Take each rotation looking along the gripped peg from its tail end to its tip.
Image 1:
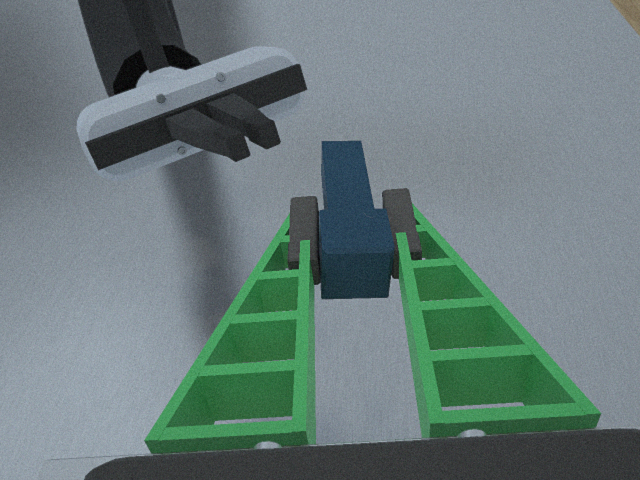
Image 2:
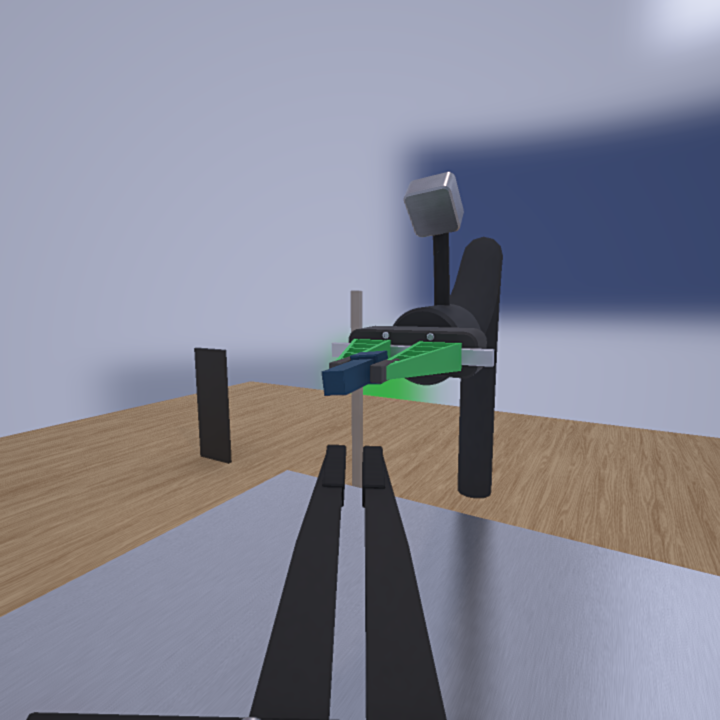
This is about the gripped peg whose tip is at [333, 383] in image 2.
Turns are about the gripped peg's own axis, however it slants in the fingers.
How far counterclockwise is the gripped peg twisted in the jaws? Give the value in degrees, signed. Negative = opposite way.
-6.0
